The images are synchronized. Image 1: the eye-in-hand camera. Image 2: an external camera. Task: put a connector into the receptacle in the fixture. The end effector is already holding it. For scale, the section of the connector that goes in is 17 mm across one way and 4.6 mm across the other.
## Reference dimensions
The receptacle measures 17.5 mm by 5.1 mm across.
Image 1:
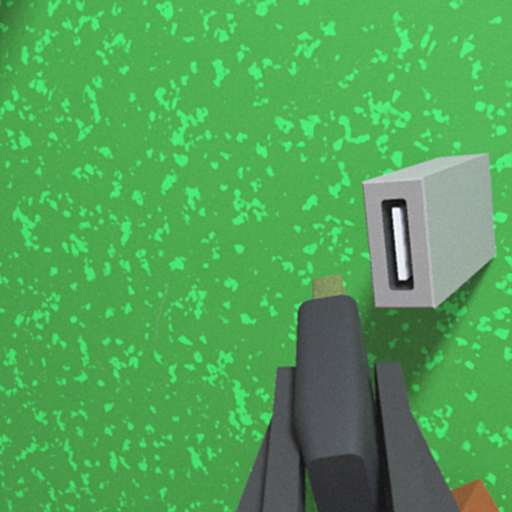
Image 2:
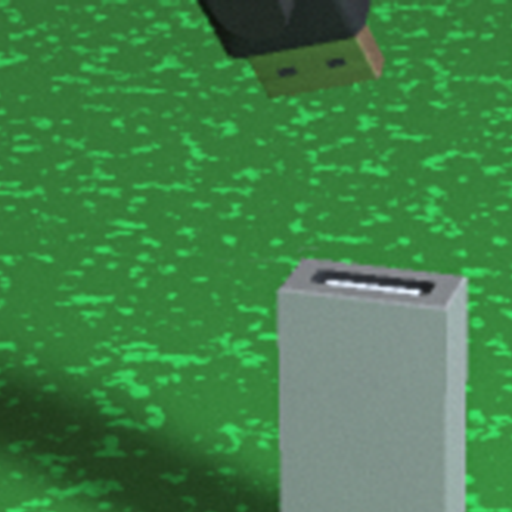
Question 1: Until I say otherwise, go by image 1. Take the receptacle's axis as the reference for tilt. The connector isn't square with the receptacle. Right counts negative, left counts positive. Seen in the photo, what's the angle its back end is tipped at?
-25°
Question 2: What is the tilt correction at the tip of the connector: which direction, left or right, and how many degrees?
Right, 25°
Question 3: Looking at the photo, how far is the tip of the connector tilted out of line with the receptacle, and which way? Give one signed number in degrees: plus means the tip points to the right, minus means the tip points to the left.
-25°
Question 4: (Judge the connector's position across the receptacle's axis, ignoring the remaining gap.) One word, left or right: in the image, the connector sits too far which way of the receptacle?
right
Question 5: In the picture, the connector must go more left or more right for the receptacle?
More left
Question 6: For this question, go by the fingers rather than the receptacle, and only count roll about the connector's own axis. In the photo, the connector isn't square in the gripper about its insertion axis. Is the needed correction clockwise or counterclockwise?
Clockwise
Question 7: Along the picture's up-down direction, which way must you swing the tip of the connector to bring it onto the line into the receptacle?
Downward
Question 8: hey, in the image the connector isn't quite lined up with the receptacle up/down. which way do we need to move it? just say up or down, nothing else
up
